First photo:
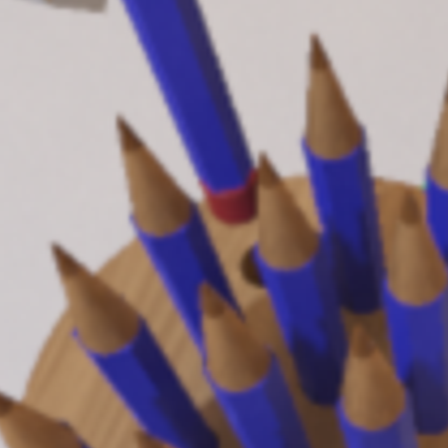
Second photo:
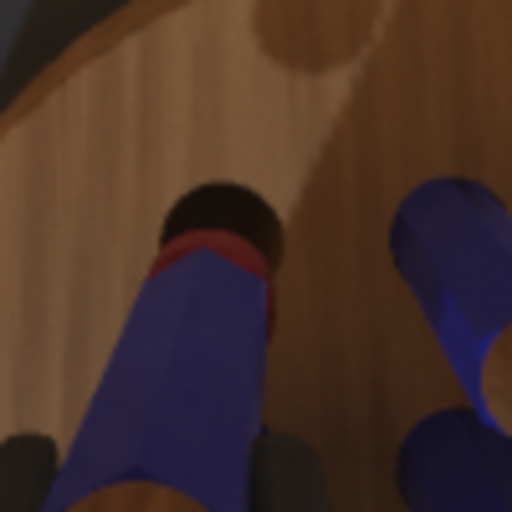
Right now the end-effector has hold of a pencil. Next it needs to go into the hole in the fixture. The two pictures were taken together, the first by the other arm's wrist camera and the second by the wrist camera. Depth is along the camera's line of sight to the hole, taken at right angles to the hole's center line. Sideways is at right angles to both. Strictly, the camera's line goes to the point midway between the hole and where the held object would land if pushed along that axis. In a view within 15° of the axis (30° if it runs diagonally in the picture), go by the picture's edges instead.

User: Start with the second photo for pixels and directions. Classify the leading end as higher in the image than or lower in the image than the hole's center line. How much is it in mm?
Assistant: lower, 0.1 mm
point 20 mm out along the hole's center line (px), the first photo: (249, 213)
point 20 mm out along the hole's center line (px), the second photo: (228, 288)
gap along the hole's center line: 22.3 mm
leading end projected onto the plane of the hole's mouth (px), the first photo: (259, 262)
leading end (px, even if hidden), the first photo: (239, 205)
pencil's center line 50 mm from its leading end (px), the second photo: (178, 421)
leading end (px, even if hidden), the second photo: (210, 295)
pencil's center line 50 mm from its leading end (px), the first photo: (163, 9)
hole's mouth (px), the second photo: (222, 244)
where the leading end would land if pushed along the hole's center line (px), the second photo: (204, 245)
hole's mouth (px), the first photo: (267, 264)

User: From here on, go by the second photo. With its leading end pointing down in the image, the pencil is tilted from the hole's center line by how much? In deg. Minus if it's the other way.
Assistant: 2.6
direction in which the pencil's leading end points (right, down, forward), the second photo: [0.06, 0.07, 1.00]

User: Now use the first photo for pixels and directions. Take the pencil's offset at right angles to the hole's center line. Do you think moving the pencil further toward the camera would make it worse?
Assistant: No

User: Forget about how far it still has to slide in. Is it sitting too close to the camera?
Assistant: No
